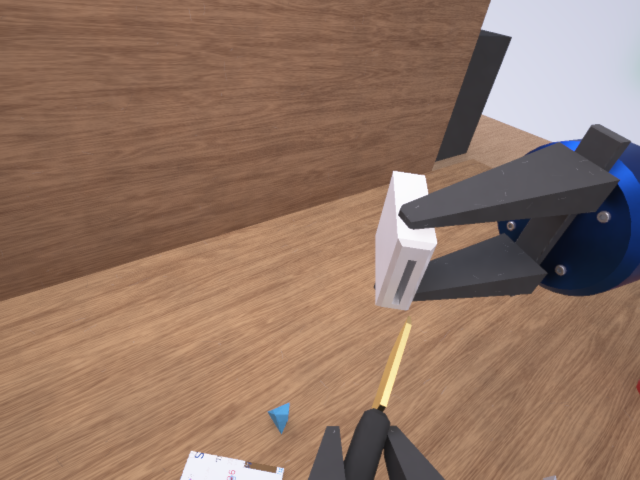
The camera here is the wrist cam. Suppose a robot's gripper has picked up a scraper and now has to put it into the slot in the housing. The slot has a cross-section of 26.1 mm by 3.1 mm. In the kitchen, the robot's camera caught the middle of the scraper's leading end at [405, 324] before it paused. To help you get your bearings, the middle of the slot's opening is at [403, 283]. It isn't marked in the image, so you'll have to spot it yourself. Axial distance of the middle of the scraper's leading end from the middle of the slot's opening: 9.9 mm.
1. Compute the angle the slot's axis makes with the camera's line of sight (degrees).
49
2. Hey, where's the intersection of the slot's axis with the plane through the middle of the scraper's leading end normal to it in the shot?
[404, 304]
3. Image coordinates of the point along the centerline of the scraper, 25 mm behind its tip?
[386, 381]
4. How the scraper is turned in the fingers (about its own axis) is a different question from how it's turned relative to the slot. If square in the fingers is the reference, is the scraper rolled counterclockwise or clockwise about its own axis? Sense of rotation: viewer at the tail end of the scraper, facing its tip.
clockwise
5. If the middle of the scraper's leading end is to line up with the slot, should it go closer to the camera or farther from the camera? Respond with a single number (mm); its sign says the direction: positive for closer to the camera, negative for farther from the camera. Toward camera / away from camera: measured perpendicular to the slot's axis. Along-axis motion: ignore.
13
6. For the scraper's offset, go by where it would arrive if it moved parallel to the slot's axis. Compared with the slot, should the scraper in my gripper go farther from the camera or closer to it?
It should go closer to the camera.
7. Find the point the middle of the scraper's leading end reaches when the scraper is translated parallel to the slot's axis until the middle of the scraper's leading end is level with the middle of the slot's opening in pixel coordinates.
[403, 304]
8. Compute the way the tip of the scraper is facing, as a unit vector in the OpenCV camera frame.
[0.40, -0.63, 0.66]
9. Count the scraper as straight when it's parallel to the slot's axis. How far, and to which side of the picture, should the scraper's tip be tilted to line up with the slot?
18° to the left
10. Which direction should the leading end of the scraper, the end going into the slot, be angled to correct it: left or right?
left
